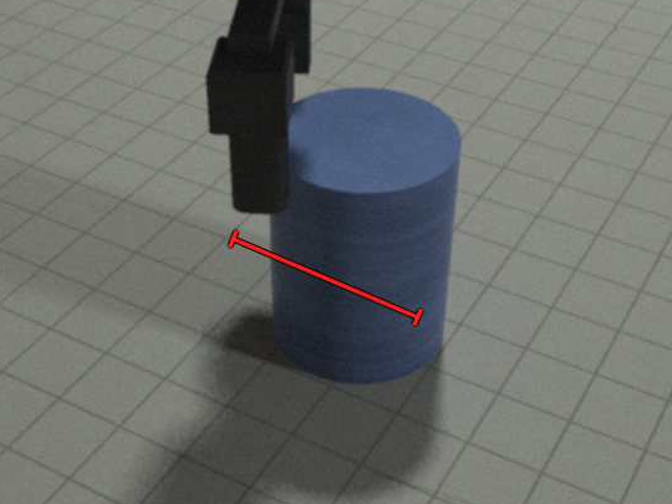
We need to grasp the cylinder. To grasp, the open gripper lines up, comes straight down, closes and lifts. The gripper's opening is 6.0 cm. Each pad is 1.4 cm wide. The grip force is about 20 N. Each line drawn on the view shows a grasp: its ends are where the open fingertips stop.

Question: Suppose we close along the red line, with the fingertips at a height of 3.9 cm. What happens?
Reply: A finger catches its edge, and pushes it aside.
